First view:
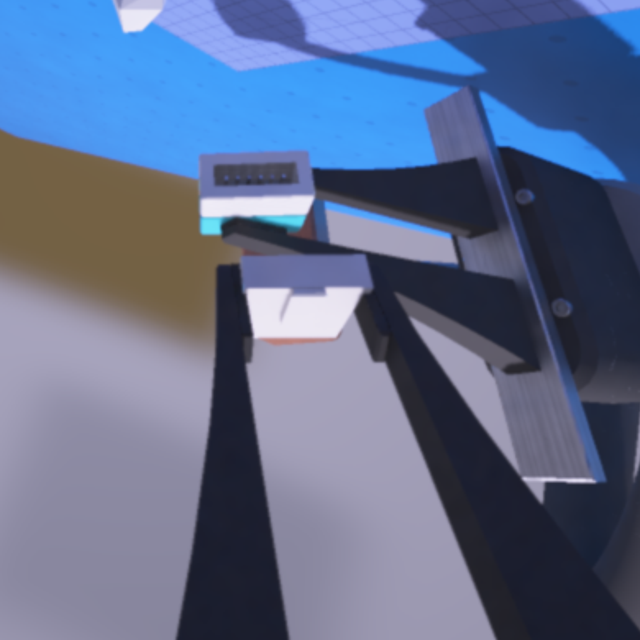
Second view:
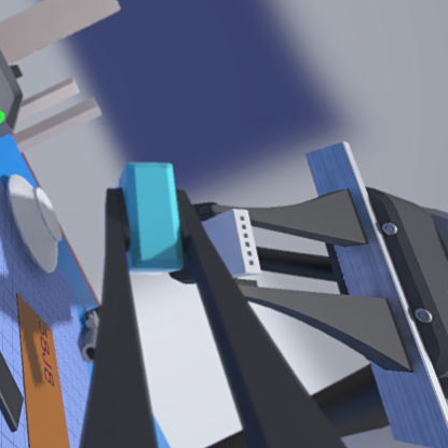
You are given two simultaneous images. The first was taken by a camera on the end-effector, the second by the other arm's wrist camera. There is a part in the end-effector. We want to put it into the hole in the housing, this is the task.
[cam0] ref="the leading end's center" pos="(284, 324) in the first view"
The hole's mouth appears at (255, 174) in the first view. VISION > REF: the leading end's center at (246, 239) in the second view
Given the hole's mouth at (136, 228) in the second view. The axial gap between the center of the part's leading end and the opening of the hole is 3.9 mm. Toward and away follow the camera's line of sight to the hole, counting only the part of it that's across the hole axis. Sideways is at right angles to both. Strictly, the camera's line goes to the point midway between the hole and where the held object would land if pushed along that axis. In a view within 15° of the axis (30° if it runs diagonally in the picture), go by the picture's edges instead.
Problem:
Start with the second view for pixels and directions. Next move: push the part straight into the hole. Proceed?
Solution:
Not yet. Swing the part's rear end 9.6° away from the camera, pivoting on its leading end. Move the part 16 mm up in the image and 29 mm toward the camera. Then guide it straight in.
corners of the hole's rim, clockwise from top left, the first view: (213, 164), (296, 161), (299, 183), (214, 186)
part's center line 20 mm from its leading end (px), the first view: (302, 278)
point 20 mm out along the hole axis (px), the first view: (264, 129)
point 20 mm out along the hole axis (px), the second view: (125, 238)
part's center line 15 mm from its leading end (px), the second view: (219, 248)
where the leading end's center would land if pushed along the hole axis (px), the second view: (252, 238)
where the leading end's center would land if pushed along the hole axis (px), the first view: (281, 328)
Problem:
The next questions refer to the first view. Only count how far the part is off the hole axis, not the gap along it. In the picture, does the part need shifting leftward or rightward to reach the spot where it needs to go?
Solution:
It needs shifting leftward.
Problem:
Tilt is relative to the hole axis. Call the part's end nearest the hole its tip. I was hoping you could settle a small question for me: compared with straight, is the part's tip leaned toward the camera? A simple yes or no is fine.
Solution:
Yes
